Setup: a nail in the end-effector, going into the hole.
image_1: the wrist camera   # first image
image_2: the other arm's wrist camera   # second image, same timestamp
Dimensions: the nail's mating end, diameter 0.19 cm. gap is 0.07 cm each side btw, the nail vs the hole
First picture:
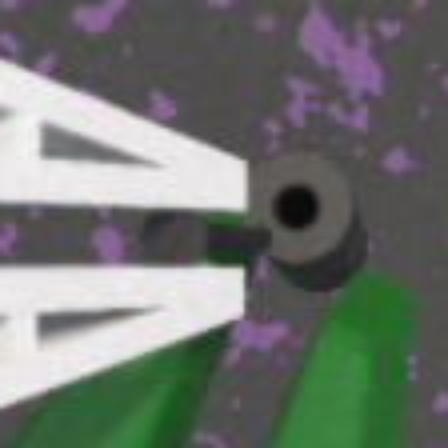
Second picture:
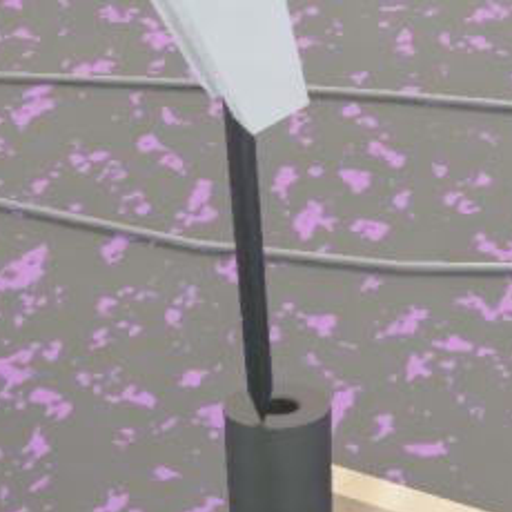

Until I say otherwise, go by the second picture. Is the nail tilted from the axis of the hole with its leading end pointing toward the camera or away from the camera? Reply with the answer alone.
away
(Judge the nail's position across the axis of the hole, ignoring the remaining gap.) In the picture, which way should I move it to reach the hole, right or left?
right
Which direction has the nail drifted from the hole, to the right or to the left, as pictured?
It has drifted to the left.
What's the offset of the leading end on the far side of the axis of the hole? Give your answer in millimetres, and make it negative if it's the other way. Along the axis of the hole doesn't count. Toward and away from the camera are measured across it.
-3
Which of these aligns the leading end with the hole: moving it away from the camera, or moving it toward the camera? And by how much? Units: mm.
away, 3 mm
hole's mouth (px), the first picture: (296, 206)
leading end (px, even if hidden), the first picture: (267, 239)
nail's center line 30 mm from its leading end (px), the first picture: (184, 237)
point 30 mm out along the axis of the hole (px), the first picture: (255, 141)
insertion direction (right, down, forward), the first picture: [0.12, 0.14, 0.98]
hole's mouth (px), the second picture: (277, 405)
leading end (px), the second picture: (262, 420)
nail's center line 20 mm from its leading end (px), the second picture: (242, 163)
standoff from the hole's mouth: 0 mm
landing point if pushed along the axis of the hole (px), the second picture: (262, 422)
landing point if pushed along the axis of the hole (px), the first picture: (267, 239)
